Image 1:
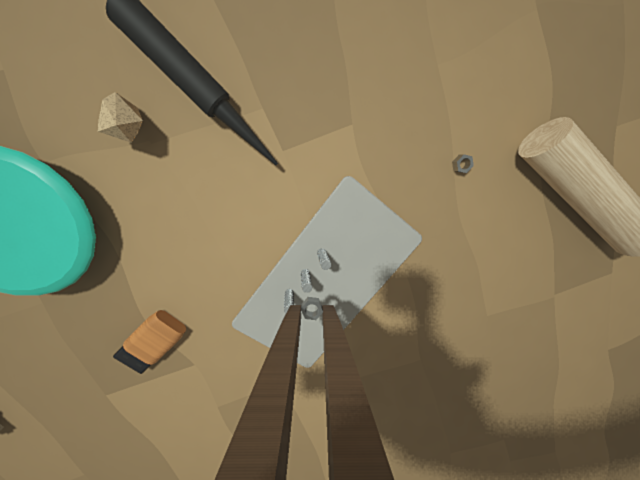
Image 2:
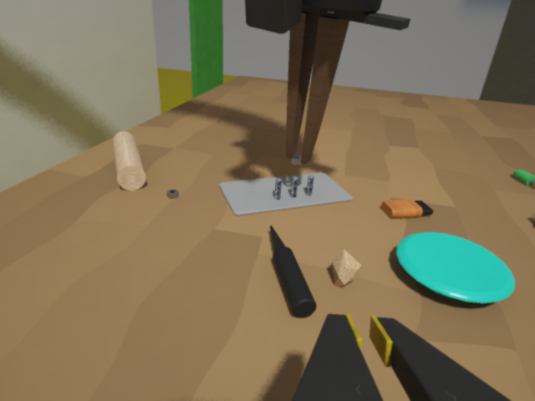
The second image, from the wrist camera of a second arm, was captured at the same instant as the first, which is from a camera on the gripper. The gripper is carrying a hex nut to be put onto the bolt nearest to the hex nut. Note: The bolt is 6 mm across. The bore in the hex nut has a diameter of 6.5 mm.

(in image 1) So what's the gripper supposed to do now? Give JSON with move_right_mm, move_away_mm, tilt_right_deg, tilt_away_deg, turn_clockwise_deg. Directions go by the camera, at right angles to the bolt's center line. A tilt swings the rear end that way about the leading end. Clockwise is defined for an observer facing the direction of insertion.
{"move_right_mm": -1.2, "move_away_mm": -2.5, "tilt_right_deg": 5, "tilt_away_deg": 5, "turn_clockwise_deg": 0}
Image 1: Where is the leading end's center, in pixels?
[311, 305]
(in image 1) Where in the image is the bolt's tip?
[307, 288]
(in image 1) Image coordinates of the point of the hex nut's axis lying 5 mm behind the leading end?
[311, 310]
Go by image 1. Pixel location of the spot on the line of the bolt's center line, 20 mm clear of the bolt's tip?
[309, 307]
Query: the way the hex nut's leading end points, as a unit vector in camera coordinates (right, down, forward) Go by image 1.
[-0.01, -0.22, 0.98]
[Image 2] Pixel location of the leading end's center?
[296, 162]
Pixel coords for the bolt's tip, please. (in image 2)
[295, 177]
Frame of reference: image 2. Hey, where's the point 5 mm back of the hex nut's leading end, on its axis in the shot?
[297, 157]
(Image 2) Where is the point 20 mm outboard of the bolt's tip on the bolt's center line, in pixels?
[297, 157]
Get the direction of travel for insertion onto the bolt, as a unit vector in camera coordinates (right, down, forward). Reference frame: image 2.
[-0.06, 0.88, 0.47]
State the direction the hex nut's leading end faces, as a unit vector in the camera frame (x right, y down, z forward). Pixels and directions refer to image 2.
[-0.10, 0.82, 0.56]
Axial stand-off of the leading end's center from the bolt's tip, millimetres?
14.6 mm
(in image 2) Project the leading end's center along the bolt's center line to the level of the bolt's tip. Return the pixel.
[295, 176]
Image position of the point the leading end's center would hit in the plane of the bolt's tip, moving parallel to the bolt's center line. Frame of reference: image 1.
[309, 291]
